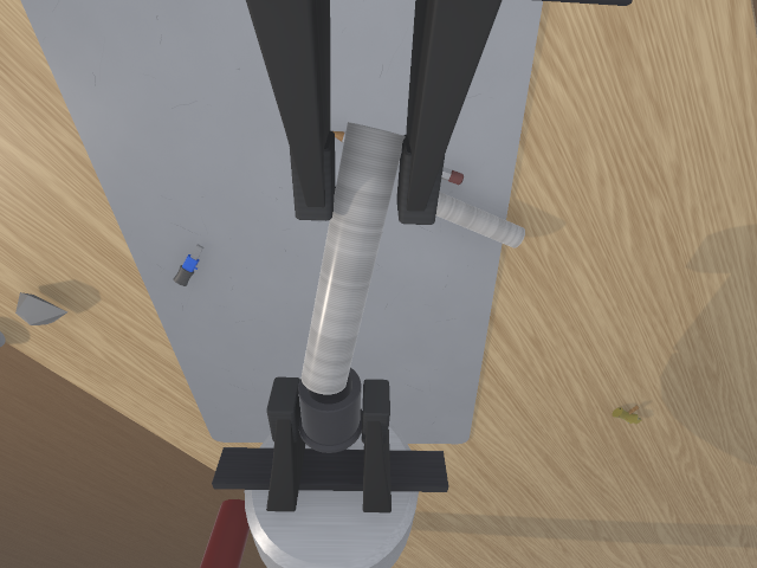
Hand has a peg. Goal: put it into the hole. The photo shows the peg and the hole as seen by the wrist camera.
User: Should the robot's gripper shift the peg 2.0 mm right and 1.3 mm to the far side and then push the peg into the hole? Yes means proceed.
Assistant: No. Tilt the peg's tail end 12° left and 13° to the near side, pivoting on its tip. Then make that move, and guide it straight in.
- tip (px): [324, 379]
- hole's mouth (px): [329, 384]
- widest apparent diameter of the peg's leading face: 46 px
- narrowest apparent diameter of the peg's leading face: 28 px
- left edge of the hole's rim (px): [307, 386]
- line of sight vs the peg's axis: 53°
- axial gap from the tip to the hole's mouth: 4.9 mm
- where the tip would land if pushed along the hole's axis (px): [324, 388]
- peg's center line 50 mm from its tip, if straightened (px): [317, 259]
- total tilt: 17°
